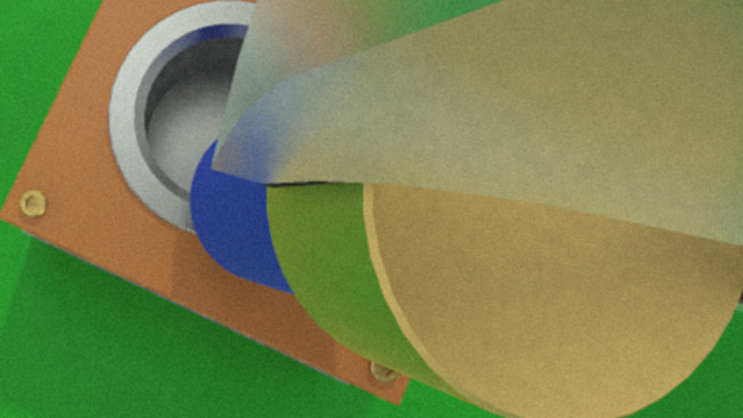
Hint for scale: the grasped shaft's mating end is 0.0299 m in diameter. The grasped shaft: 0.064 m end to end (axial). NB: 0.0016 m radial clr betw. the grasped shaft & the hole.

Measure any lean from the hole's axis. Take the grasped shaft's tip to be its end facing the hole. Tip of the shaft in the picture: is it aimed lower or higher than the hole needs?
higher
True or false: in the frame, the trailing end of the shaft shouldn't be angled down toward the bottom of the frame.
True
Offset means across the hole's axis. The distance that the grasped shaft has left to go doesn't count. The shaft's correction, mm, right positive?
-6.4 mm
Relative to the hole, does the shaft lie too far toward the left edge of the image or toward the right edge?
It lies too far toward the right edge.
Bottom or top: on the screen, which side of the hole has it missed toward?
bottom
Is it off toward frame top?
No
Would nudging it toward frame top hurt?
No
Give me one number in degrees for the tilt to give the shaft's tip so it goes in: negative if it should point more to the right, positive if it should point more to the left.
-14°
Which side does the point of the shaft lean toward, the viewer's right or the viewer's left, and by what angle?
The viewer's left, 14°
